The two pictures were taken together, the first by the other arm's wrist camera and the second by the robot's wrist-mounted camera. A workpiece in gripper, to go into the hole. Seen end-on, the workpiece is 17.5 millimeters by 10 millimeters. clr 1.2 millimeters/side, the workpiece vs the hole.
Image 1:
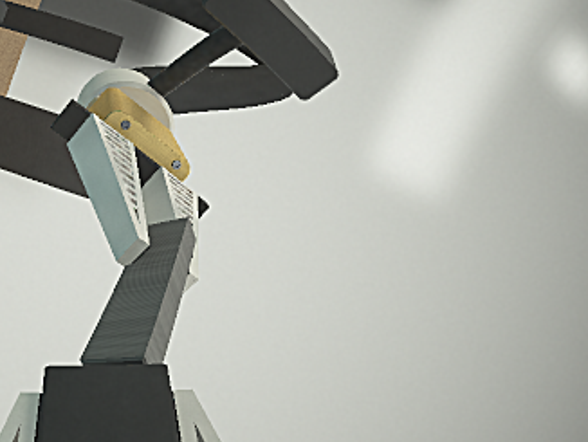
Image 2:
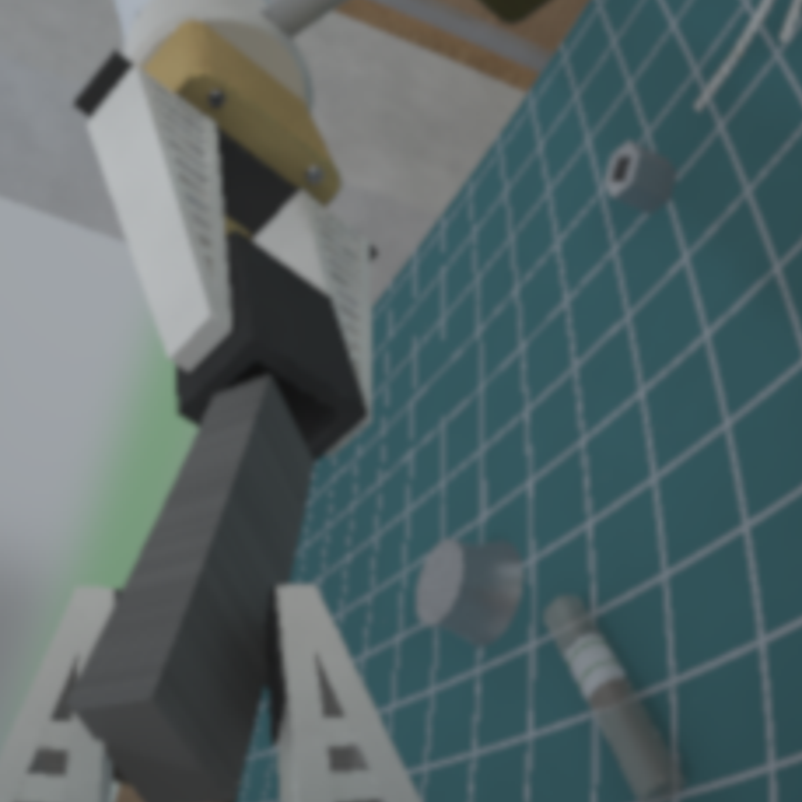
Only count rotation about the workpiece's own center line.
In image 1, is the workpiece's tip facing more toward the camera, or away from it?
Toward
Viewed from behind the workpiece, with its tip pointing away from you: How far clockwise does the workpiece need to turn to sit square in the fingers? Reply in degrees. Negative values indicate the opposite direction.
27.3
